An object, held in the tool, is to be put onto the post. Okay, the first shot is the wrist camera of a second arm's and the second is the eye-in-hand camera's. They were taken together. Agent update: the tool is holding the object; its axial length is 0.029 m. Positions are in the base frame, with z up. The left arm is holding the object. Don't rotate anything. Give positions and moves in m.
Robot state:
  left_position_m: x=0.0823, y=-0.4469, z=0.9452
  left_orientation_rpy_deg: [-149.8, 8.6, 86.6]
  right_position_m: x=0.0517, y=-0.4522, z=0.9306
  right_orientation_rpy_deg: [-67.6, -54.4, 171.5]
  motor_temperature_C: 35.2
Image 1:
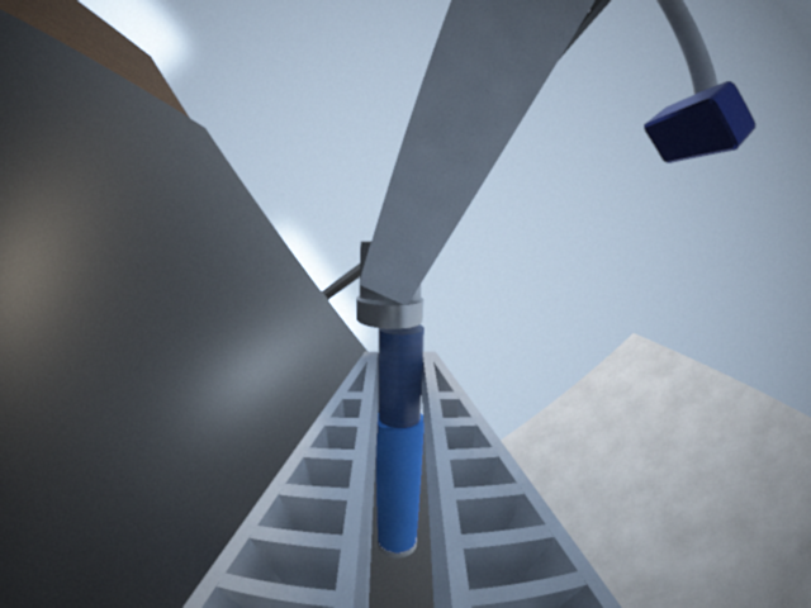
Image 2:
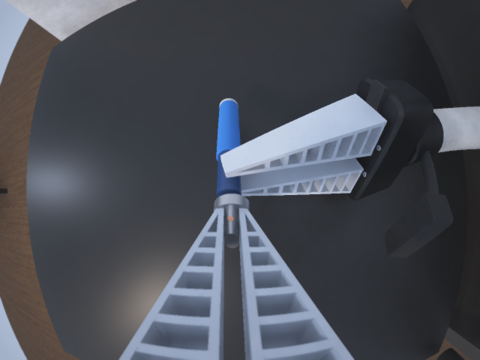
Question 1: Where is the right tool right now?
x=0.0517, y=-0.4522, z=0.9306
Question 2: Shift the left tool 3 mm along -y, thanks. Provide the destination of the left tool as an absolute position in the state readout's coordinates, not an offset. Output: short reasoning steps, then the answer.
Now at x=0.0823, y=-0.4469, z=0.9452
Move by x=0.0000, y=-0.0030, z=0.0000
x: 0.0823 + 0.0000 = 0.0823
y: -0.4469 - 0.0030 = -0.4499
z: 0.9452 + 0.0000 = 0.9452
So: x=0.0823, y=-0.4499, z=0.9452
